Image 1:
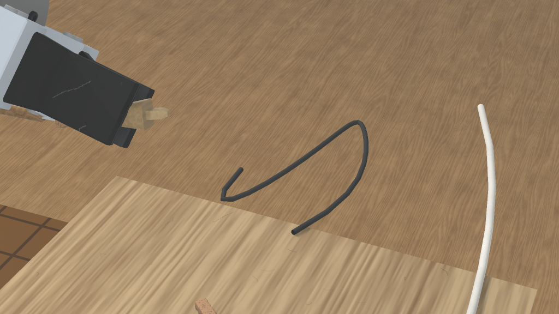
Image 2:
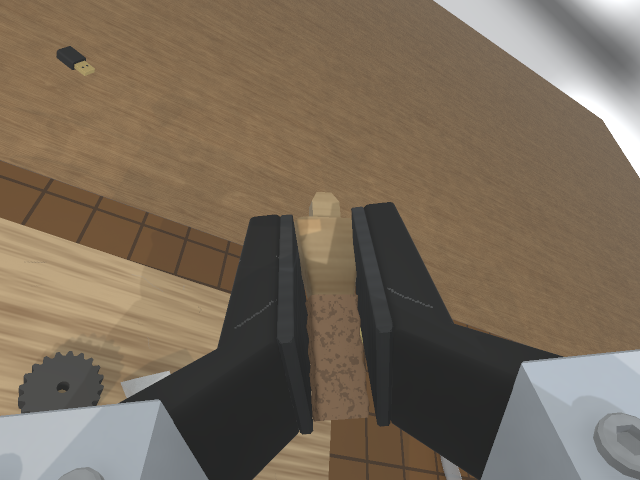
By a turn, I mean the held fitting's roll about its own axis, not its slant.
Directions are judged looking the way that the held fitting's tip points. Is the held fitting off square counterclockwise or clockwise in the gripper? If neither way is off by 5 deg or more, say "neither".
clockwise

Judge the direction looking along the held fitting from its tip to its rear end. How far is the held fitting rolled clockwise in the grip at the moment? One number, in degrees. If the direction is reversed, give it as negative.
-15.9
